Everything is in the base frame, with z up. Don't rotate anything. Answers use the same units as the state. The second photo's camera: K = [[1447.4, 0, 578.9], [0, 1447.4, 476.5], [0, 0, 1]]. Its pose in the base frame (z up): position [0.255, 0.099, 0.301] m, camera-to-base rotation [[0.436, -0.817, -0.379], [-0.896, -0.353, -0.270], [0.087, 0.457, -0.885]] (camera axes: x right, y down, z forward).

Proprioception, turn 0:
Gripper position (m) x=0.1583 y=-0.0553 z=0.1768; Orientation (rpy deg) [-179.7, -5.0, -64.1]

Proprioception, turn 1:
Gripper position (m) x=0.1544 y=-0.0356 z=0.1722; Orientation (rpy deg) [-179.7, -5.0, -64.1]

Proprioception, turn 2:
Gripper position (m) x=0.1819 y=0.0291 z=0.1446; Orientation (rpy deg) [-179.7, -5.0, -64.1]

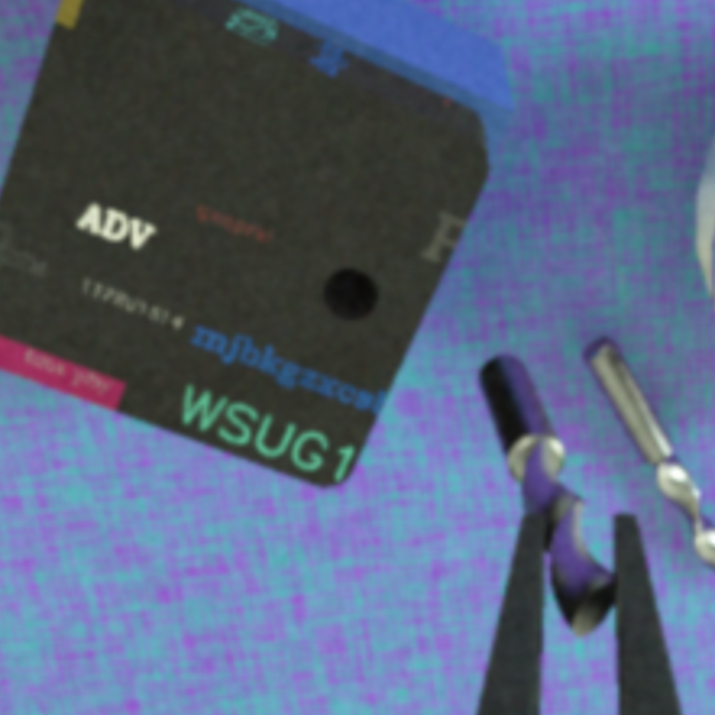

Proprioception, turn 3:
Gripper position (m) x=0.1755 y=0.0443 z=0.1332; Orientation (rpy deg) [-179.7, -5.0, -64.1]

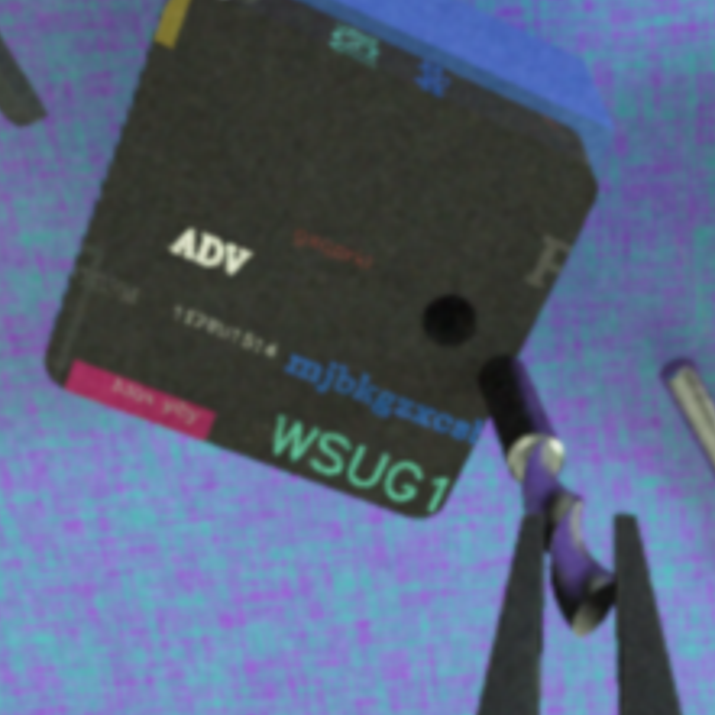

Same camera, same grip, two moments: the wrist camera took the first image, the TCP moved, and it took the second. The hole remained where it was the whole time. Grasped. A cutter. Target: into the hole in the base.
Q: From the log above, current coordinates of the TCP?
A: x=0.1755 y=0.0443 z=0.1332

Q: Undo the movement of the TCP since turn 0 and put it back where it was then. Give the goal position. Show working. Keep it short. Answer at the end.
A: Now at x=0.1755 y=0.0443 z=0.1332
Move by x=-0.0172 y=-0.0996 z=0.0436
x: 0.1755 - 0.0172 = 0.1583
y: 0.0443 - 0.0996 = -0.0553
z: 0.1332 + 0.0436 = 0.1768
Answer: x=0.1583 y=-0.0553 z=0.1768
